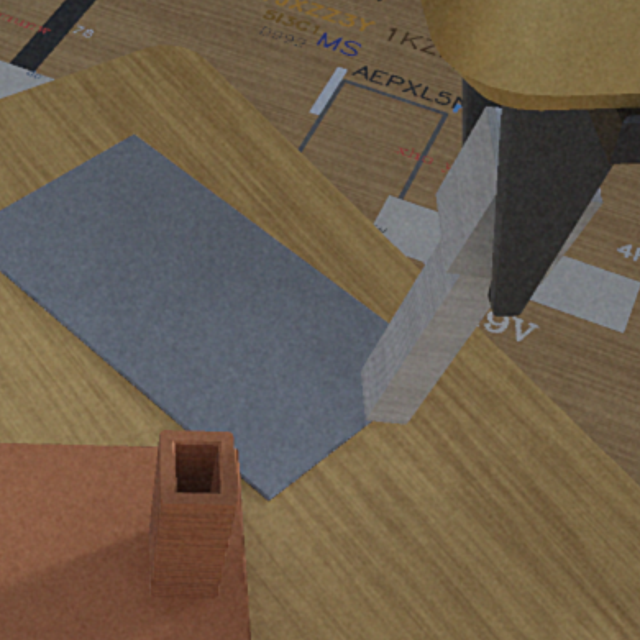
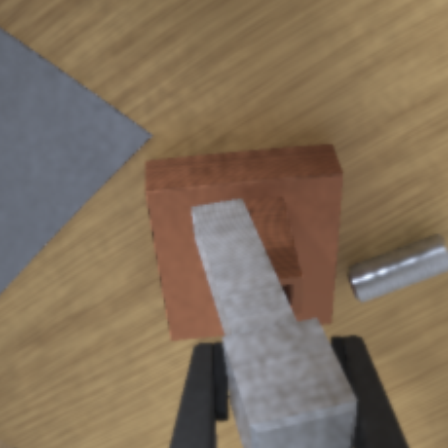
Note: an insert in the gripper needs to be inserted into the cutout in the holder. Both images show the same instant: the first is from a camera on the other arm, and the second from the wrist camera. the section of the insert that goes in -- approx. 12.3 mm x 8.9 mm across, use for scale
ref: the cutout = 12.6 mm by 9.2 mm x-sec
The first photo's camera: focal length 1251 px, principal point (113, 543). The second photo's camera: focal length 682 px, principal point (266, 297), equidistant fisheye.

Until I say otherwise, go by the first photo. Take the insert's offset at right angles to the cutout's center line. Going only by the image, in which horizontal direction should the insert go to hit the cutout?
Leftward
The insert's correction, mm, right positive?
-33.8 mm
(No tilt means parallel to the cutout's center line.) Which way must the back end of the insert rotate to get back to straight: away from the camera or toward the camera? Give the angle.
Away from the camera, 5.0°
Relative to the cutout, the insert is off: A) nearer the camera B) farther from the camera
B
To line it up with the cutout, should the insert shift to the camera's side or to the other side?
the camera's side
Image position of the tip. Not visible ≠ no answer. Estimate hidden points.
(382, 398)
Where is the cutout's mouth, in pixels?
(197, 466)
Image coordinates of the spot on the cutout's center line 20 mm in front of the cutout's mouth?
(207, 405)
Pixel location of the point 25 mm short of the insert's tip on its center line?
(428, 329)
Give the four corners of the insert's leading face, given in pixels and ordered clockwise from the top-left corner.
(362, 374), (397, 378), (402, 423), (366, 419)
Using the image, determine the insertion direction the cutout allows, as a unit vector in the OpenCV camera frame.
[-0.04, 0.55, 0.83]
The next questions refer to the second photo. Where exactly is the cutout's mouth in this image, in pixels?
(270, 299)
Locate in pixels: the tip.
(217, 217)
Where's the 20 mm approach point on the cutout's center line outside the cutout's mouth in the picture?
(280, 352)
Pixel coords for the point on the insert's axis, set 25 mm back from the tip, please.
(240, 277)
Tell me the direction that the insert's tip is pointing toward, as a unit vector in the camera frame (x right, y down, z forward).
[-0.25, -0.61, 0.76]
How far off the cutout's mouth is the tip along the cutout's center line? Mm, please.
7.5 mm
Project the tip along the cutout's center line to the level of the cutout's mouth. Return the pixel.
(215, 198)
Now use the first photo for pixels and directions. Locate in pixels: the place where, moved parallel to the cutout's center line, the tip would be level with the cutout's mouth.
(374, 421)
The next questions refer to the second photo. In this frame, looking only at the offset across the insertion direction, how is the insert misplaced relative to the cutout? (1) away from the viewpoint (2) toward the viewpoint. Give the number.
2
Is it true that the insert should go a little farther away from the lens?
Yes
